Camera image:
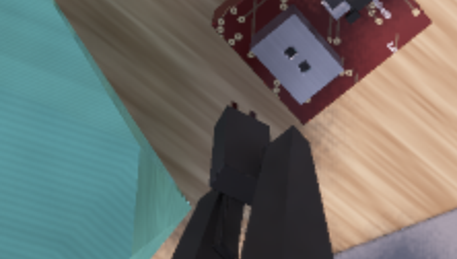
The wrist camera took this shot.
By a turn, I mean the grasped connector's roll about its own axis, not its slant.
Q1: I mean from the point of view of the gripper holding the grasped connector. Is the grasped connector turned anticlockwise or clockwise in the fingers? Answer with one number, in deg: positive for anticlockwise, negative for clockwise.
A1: +19.9
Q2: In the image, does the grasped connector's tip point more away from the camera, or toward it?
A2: Away
